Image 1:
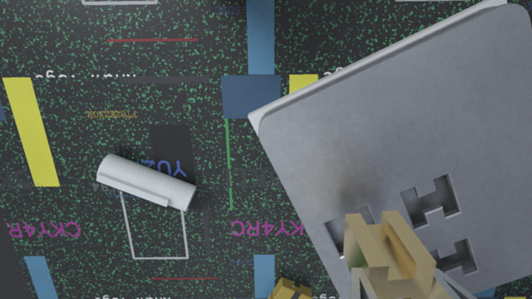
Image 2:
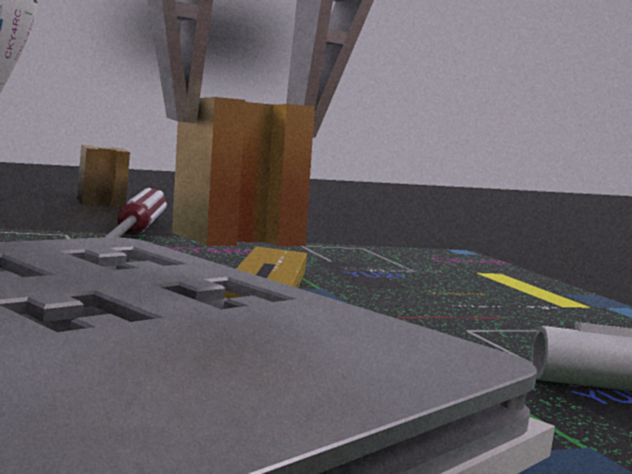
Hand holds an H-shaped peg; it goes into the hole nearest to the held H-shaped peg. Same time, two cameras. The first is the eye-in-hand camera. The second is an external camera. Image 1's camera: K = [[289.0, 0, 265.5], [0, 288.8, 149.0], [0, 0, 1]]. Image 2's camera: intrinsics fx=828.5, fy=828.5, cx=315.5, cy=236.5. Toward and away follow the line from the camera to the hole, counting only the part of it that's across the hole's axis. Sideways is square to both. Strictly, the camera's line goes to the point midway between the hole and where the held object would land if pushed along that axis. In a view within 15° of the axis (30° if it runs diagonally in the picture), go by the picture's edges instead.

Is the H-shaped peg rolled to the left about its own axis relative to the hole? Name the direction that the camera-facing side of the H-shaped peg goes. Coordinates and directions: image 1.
No
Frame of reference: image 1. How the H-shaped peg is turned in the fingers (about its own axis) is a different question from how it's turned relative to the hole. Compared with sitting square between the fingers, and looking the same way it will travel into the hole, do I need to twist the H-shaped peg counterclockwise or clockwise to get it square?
clockwise
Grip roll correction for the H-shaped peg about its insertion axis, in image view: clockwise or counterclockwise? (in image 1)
clockwise
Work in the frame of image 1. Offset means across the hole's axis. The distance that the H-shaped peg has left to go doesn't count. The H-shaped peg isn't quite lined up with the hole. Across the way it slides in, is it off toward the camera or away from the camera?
toward
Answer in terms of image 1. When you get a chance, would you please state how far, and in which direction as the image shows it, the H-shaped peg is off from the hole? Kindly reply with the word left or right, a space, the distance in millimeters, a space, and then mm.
right 7.0 mm
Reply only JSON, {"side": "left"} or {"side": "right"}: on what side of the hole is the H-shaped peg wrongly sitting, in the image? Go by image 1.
{"side": "right"}
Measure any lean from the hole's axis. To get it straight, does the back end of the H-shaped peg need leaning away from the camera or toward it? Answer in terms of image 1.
Toward the camera
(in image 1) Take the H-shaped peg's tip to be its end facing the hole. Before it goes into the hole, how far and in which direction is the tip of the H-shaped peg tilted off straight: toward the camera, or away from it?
4° toward the camera
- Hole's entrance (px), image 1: (353, 233)
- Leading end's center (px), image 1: (369, 233)
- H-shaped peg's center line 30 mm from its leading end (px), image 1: (396, 283)
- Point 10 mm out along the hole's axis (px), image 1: (359, 244)
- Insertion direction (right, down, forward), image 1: [0.00, -0.33, 0.94]
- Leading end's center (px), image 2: (237, 239)
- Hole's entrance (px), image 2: (225, 291)
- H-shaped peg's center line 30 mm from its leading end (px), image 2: (244, 113)
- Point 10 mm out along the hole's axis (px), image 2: (229, 253)
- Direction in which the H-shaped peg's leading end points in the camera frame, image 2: [-0.07, 0.99, 0.10]
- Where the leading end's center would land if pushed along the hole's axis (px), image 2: (230, 302)
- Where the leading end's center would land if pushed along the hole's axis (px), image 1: (359, 215)
